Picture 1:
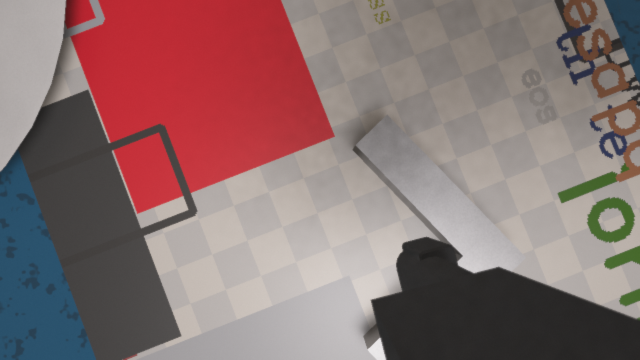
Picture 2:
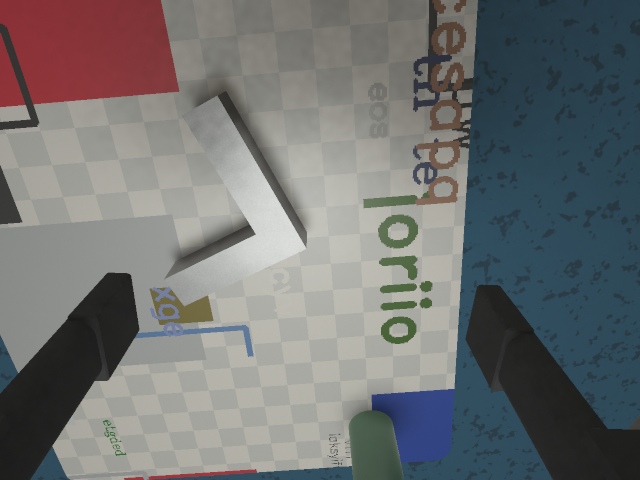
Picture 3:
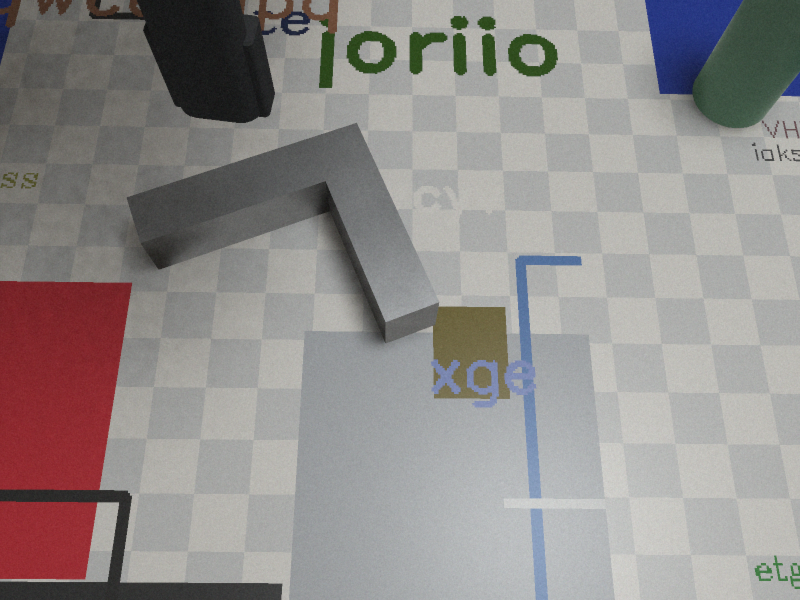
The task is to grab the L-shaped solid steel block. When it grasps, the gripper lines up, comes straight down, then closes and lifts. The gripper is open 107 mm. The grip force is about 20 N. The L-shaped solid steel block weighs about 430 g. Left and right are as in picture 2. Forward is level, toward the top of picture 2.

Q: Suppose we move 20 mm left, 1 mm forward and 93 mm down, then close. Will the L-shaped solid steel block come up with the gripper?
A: Yes.

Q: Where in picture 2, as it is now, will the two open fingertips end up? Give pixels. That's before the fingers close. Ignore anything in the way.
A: (165, 203) and (373, 210)

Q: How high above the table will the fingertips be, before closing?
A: 11 mm

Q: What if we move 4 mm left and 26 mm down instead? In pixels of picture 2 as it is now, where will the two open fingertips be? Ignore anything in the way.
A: (152, 265) and (438, 274)

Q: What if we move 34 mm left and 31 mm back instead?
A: (51, 380) and (360, 388)
